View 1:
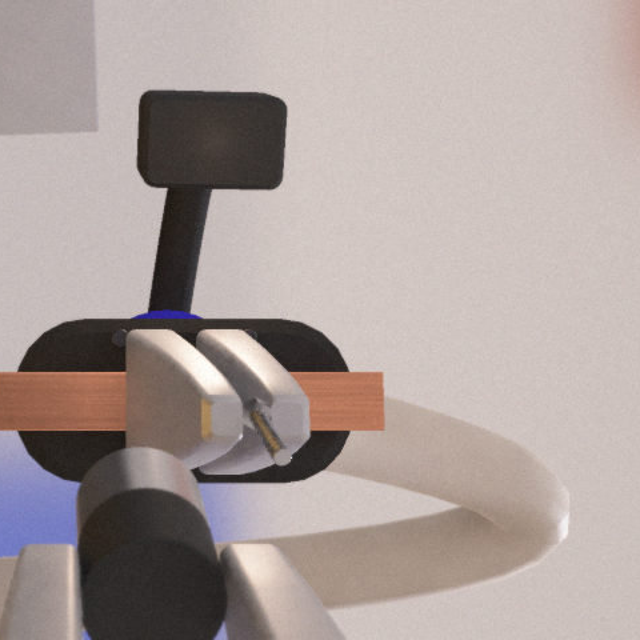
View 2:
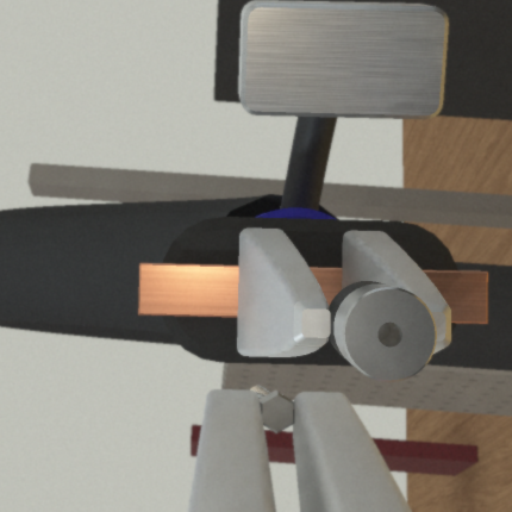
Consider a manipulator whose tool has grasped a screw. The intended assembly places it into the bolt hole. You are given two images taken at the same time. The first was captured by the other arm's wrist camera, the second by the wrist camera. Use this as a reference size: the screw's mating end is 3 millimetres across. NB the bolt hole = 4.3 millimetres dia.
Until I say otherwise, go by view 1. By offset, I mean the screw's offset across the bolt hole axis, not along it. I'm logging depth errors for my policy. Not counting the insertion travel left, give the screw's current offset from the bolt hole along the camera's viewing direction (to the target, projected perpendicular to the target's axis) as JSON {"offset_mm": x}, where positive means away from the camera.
{"offset_mm": 13.8}
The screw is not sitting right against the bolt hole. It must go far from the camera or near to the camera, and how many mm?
Near to the camera, by 13.8 mm.
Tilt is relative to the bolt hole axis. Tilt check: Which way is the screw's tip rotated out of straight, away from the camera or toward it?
The tip is rotated 3° away from the camera.
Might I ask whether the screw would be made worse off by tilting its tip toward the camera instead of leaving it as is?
No
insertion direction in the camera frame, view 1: [0.00, 0.26, -0.97]
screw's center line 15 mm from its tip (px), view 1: (258,417)
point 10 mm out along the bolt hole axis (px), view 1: (133,470)
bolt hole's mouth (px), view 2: (390,334)
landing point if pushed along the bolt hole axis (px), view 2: (248,369)
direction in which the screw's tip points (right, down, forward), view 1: [0.09, 0.29, -0.95]
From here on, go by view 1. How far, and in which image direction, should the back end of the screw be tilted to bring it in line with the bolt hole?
4° to the right
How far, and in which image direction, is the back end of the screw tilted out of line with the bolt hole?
4° to the left
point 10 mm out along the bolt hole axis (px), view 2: (401,340)
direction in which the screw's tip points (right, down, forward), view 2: [-0.08, 0.09, 0.99]
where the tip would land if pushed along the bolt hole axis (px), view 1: (322,549)
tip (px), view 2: (257,395)
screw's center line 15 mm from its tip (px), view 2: (274,409)
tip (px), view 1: (282,457)
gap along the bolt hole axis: 28.5 mm
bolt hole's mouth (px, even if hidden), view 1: (138,503)
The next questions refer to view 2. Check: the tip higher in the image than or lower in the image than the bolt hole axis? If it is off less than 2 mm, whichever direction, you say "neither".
lower
